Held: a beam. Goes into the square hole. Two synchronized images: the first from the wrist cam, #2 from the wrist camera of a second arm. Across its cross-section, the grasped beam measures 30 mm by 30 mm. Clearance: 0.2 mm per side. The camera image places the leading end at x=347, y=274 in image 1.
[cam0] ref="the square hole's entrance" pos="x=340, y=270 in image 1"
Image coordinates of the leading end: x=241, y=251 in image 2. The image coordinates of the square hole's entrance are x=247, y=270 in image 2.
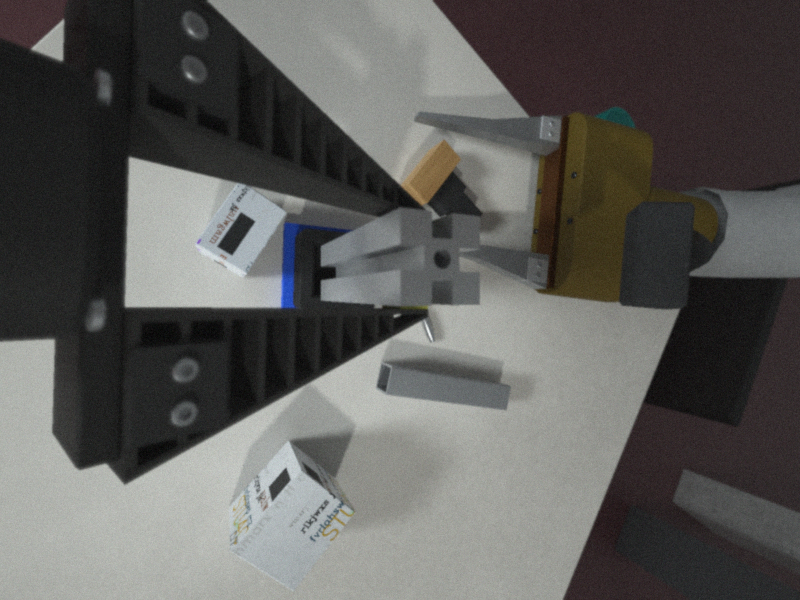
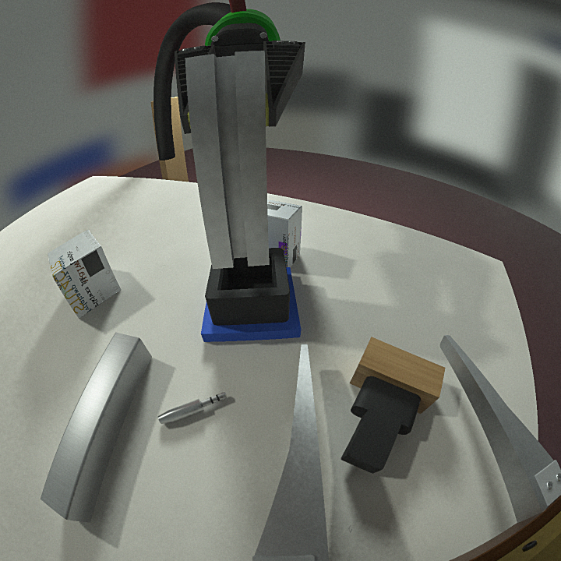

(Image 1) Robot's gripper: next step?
Shift the beam 2.6 mm up in the image. Then slide it straight in.
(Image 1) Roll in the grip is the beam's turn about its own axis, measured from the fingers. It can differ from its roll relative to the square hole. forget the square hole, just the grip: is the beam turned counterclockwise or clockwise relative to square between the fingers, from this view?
counterclockwise
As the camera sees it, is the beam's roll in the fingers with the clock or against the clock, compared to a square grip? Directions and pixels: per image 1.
against the clock
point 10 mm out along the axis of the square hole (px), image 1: x=345, y=269
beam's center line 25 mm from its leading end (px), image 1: x=362, y=271
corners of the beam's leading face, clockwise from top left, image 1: x=321, y=246, x=371, y=249, x=371, y=300, x=321, y=300
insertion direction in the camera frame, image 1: [-0.43, -0.02, 0.90]
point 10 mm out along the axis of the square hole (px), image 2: x=246, y=256
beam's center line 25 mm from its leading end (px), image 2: x=237, y=211
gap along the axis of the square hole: 14.2 mm
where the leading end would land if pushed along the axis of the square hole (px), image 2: x=243, y=270
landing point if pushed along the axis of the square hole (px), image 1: x=340, y=275
